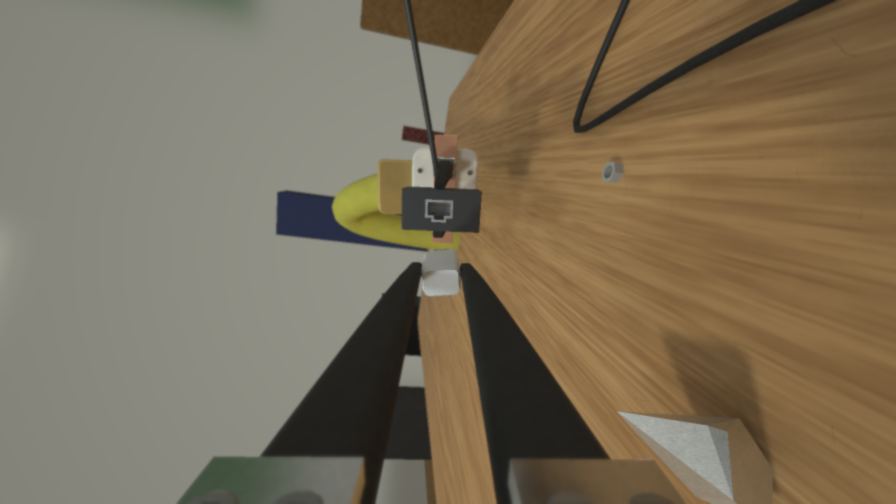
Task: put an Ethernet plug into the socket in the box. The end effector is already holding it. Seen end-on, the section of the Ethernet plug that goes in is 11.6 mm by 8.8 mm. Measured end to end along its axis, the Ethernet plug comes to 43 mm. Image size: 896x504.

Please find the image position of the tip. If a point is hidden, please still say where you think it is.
[441, 254]
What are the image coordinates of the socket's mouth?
[439, 209]
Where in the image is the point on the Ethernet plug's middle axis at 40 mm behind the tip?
[441, 280]
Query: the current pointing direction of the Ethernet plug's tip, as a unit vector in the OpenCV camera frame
[-0.01, -0.25, 0.97]
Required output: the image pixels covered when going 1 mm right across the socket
1.9
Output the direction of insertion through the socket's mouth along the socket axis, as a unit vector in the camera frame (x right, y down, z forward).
[0.01, -0.24, 0.97]
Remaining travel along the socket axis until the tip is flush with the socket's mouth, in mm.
Can't tell exactly from nearly end-on: about 3 to 21 mm. A side view would help.
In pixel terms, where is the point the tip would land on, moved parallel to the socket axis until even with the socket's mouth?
[442, 251]
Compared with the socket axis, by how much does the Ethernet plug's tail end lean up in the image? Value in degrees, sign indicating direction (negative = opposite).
-0.7
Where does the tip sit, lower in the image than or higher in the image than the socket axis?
Lower
